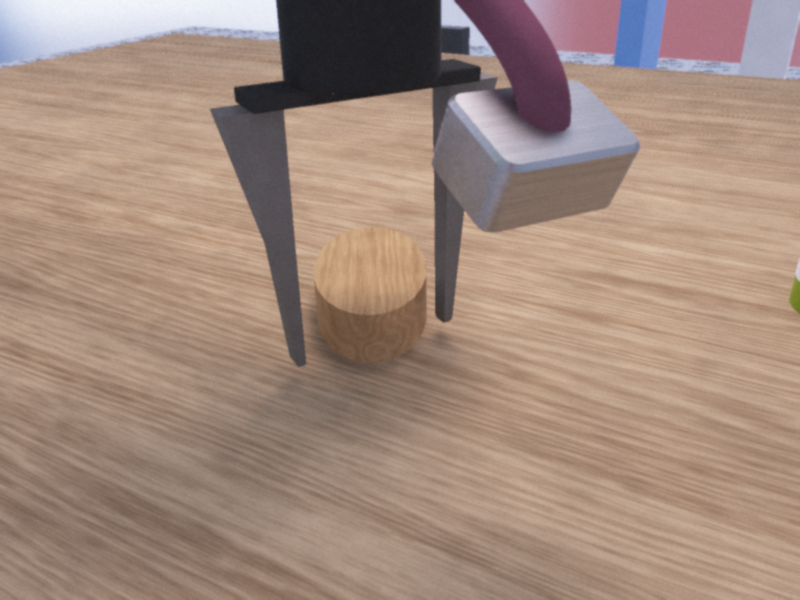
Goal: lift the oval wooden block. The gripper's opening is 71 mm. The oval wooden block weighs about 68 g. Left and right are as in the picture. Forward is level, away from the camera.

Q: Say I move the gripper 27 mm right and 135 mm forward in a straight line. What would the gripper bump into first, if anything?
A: The oval wooden block
